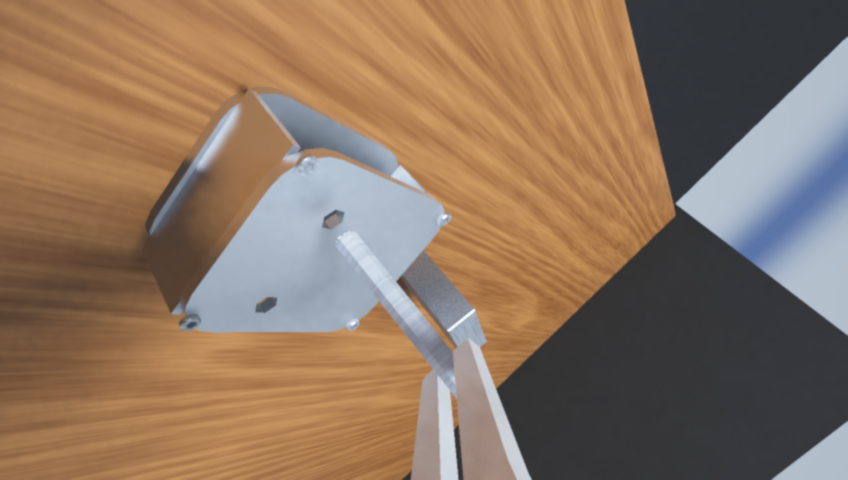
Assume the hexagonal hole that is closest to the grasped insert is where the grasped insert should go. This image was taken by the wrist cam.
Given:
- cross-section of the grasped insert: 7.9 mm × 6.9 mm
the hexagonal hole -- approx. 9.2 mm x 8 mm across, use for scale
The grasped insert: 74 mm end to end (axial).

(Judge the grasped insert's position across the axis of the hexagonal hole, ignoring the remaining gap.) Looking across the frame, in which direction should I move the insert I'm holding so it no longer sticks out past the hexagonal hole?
To the right.
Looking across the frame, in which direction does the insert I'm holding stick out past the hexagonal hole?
To the left.
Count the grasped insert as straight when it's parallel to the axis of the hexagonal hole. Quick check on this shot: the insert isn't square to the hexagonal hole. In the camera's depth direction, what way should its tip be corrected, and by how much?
Away from the camera, 15°
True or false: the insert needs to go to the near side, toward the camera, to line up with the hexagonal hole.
False
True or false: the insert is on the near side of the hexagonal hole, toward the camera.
True
